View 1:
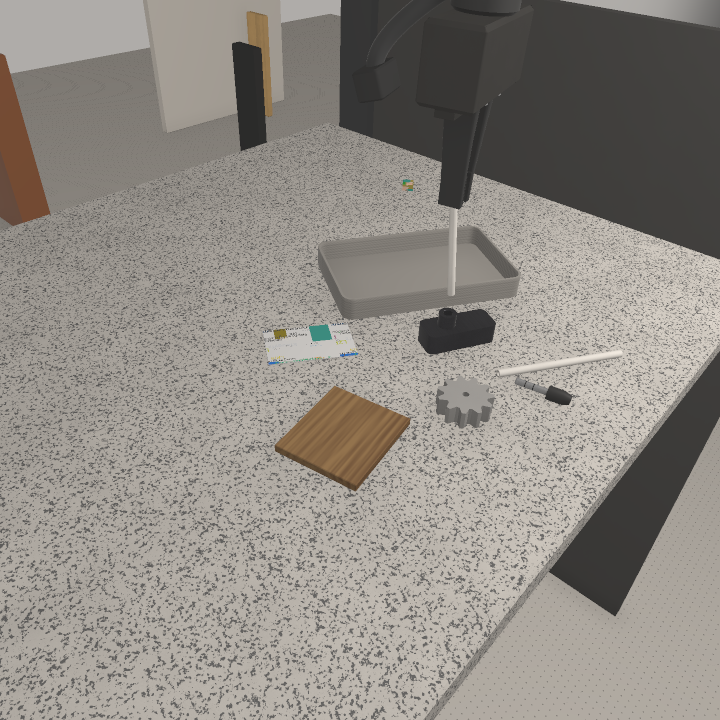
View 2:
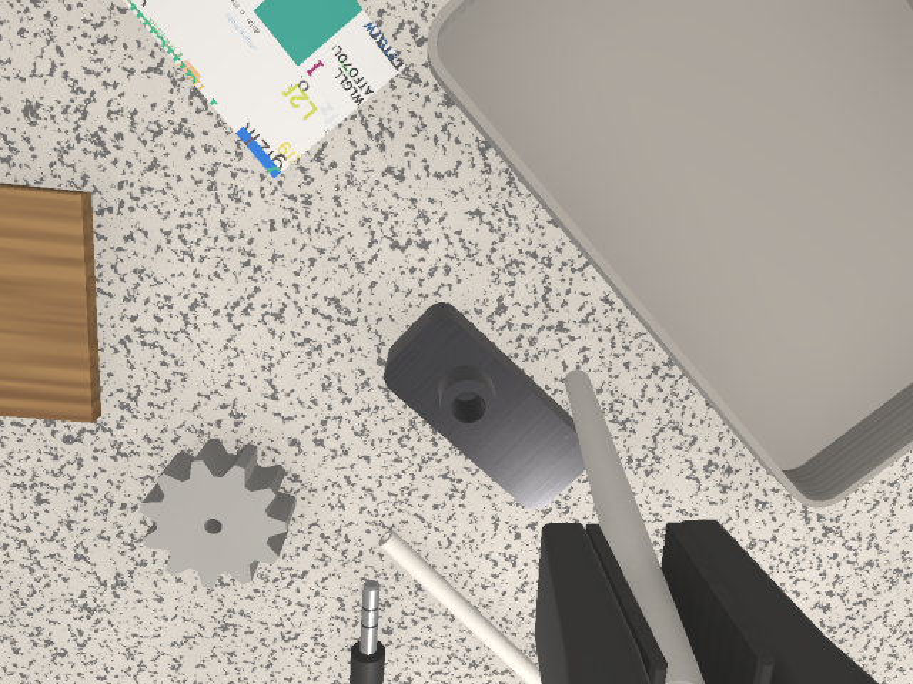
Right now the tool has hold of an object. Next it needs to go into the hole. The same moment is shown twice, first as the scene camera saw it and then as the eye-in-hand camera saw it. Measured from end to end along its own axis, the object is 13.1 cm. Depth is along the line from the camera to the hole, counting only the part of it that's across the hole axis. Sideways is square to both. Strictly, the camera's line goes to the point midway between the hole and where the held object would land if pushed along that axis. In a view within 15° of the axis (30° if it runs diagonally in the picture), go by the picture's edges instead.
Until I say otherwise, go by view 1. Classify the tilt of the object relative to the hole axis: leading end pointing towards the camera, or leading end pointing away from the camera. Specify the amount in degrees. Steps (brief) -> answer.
If it were straight, the object would be seen about 58° from end-on
It's seen about 52° from end-on
Its back end leans 58 - 52 = 6° towards the camera, so its leading end points away from the camera
Final answer: Away, 6°
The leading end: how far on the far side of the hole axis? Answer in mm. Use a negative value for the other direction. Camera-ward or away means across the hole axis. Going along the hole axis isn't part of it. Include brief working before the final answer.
View 1: leading end at [451, 293], hole at [448, 312]
View 2: leading end at [577, 381], hole at [468, 407]
Let g be the gap along the axis, d the offset away from view 1's camera, and s the offset to the right in view 1
s ≈ 0.4 mm
In view 1 it looks 19.0 mm out along the axis: 0.83 g + 0.56 d = 19.0
In view 2 it looks 33.0 mm across the axis (right is positive): 0.99 d + 0.12 s = 33.0
Solving: g = 0.4 mm, d = 33.3 mm
Final answer: 33.3
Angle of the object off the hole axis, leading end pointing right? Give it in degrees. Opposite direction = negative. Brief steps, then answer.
Leading end at [451, 293]
50 mm back along its center line: [452, 251]
If it were straight, that would be at [457, 249]
The difference has a component of 4.7 px left
At about 1.06 px/mm, that's 4.7 / 1.06 = 4.4 mm
Its back end leans asin(4.4 / 50) = 5° that way, so its leading end points right
Final answer: 5
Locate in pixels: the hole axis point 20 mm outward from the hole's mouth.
[450, 295]
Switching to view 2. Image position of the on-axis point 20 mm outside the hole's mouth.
[472, 435]
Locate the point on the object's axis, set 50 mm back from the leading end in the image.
[596, 443]
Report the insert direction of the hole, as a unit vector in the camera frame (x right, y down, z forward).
[-0.04, -0.28, 0.96]
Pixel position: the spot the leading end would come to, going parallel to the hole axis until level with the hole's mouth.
[576, 380]
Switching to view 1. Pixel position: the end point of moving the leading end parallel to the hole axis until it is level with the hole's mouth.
[451, 294]
